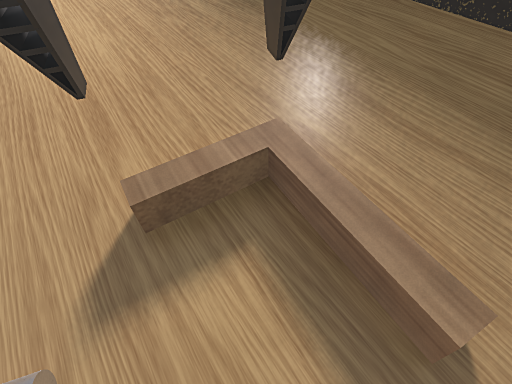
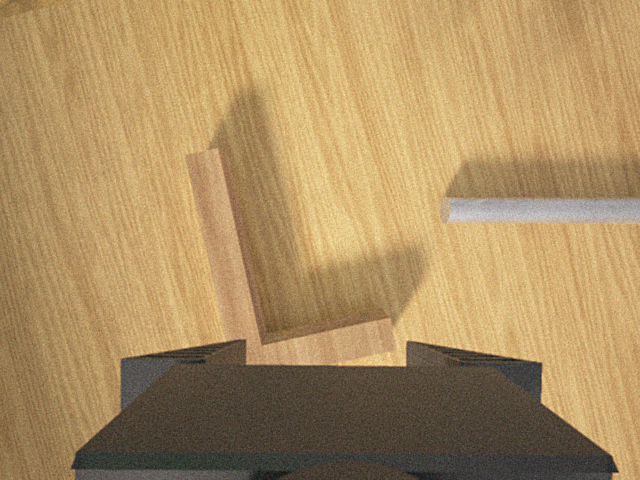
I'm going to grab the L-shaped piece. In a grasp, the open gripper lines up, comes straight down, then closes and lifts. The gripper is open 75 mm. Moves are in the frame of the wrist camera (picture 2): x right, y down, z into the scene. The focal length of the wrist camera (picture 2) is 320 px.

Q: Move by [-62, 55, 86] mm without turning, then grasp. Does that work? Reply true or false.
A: false

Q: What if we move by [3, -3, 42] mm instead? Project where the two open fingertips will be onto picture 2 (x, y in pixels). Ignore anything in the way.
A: [268, 321] and [392, 323]

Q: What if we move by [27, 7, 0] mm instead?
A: [303, 365] and [463, 366]

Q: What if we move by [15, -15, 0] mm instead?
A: [277, 318] and [437, 320]

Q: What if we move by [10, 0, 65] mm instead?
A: [283, 317] and [394, 318]

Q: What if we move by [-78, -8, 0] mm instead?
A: [80, 334] and [241, 335]

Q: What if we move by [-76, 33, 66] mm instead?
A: [157, 365] and [268, 366]

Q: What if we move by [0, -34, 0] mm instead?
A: [246, 277] and [406, 279]

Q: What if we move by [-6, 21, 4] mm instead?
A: [236, 391] and [392, 393]
